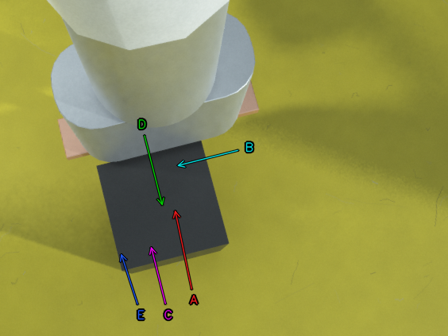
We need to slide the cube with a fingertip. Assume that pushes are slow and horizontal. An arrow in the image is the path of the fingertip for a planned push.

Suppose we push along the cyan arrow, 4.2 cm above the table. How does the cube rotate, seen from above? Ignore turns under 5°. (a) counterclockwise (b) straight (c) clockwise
a
